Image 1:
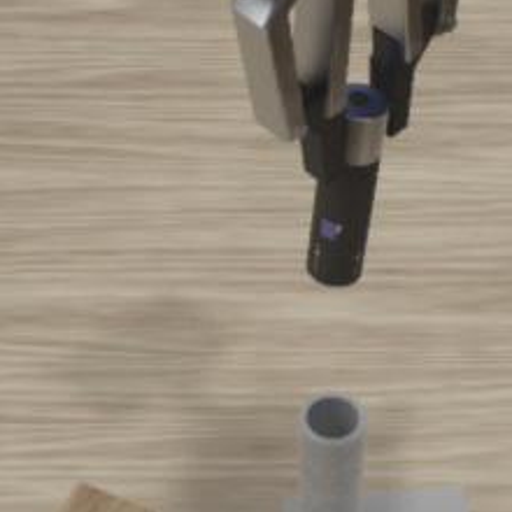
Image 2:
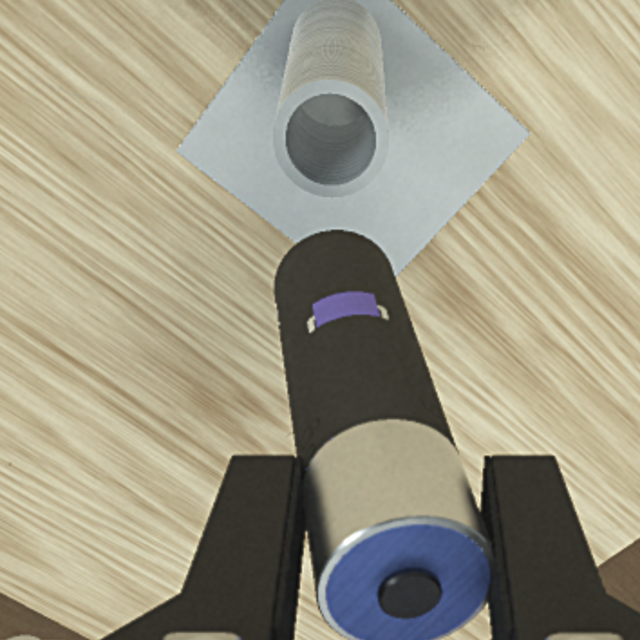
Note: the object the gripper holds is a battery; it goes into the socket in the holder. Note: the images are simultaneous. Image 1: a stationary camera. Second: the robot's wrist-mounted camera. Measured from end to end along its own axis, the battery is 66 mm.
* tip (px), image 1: [333, 269]
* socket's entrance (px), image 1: [332, 417]
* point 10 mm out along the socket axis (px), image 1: [333, 400]
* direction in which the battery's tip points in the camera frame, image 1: [-0.17, 0.61, 0.77]
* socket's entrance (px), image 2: [330, 140]
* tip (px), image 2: [334, 286]
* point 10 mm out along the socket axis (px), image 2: [329, 157]
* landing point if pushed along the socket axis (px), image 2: [340, 124]
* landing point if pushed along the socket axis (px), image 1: [330, 409]

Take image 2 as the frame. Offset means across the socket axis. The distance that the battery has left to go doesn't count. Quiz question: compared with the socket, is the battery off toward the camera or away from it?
Toward it

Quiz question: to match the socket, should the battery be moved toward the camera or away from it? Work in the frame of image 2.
Away from it

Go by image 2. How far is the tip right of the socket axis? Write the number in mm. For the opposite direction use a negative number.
1.9

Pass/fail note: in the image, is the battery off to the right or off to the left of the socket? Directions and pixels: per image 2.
Off to the right

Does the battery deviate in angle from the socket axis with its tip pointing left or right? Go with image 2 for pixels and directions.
left
